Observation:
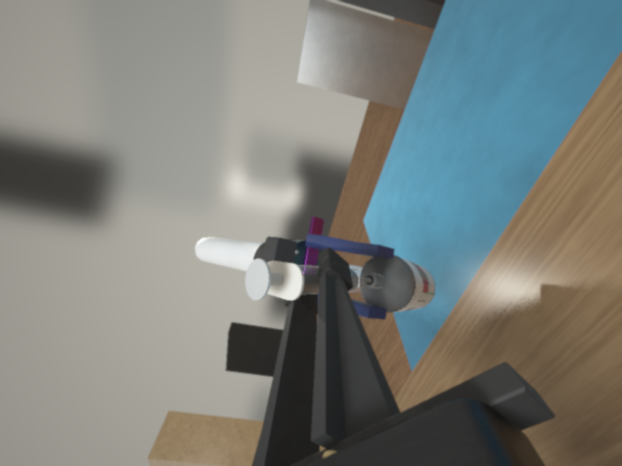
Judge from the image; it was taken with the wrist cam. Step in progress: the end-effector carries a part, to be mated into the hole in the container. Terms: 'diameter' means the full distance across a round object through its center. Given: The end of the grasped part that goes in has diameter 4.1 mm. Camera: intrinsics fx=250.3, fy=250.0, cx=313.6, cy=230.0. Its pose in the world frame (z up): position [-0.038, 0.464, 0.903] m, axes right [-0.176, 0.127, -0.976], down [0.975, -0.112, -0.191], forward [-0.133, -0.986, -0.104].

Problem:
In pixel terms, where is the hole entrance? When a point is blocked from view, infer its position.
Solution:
(369, 280)
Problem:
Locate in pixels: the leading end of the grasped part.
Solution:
(369, 280)
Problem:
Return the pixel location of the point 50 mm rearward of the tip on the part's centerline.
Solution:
(329, 280)
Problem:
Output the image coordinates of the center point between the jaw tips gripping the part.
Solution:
(318, 272)
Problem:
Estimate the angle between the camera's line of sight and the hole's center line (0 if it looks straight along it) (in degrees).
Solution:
23.6 degrees
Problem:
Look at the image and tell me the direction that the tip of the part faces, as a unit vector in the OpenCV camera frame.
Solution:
[0.69, 0.15, 0.71]
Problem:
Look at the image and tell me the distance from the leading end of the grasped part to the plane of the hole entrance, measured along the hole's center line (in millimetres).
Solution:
2.5 mm
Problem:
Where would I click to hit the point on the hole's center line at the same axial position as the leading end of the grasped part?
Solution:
(368, 279)
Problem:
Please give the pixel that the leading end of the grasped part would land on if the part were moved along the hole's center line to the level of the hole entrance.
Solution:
(371, 280)
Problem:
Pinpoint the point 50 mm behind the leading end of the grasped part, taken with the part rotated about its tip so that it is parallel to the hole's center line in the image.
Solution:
(338, 276)
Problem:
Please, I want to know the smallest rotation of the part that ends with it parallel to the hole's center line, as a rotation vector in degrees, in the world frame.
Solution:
[-7, -3, 3]
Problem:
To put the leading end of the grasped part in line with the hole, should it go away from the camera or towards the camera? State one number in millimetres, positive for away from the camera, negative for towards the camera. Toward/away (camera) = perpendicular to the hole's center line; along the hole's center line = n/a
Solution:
1.7
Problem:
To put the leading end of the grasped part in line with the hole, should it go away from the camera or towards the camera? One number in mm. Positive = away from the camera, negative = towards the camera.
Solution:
1.7
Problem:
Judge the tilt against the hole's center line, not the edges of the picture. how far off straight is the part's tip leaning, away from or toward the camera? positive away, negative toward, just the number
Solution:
-7.4°
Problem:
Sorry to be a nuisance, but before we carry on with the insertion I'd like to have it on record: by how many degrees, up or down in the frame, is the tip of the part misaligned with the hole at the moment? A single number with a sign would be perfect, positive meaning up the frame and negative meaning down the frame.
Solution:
+3.7°
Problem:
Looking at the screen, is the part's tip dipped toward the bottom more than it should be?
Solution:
No
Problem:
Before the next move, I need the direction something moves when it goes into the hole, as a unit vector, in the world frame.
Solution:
[0.00, -0.72, -0.69]
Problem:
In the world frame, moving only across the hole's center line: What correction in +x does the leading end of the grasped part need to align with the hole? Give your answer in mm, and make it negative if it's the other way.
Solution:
-0.1
